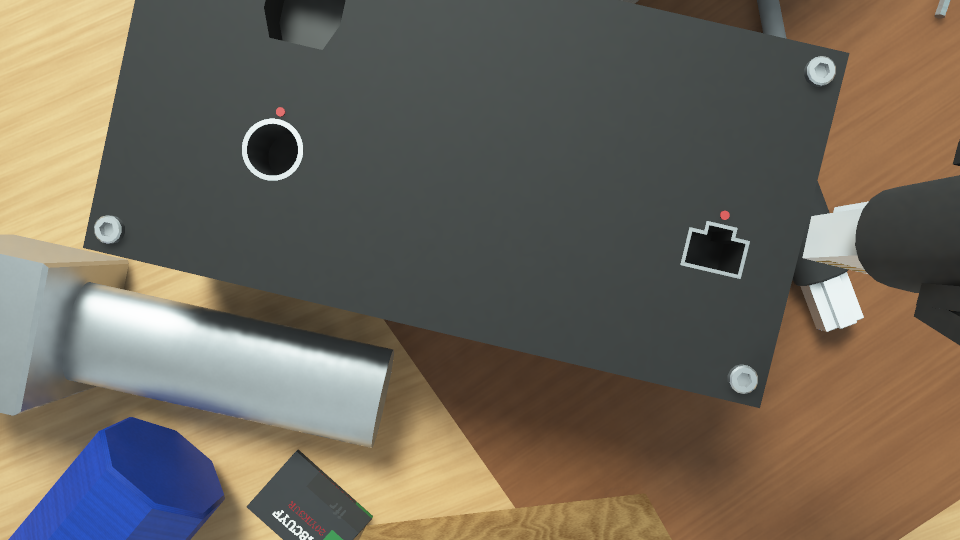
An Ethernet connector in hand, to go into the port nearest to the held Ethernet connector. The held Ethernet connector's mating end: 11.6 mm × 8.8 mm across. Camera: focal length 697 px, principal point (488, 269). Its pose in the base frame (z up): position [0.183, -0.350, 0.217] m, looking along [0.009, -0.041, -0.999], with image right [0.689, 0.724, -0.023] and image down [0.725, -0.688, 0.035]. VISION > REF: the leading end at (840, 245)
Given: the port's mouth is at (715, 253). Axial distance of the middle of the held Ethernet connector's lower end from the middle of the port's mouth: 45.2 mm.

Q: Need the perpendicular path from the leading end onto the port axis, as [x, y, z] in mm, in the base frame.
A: [-2.7, -5.3, 0.0]
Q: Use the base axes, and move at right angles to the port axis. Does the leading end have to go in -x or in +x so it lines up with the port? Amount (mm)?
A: -x, 2.7 mm
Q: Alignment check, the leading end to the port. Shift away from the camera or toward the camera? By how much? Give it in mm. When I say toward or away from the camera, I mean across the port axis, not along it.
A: toward, 5.7 mm
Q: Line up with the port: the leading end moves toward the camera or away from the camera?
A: toward
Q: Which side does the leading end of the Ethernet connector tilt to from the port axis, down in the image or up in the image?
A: down
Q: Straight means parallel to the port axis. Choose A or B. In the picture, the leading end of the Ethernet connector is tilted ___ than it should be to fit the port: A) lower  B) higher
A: A
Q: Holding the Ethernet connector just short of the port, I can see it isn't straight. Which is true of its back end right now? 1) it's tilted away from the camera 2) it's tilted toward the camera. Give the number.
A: 1
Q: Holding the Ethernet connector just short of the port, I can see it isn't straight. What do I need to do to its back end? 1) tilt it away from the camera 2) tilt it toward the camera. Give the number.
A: 2
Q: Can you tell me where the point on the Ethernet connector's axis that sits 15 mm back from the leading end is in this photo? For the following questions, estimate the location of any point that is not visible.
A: (908, 240)
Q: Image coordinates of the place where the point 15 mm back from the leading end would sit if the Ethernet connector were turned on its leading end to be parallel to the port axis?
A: (895, 246)
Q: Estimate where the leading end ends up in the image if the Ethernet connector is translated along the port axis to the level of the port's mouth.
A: (741, 245)
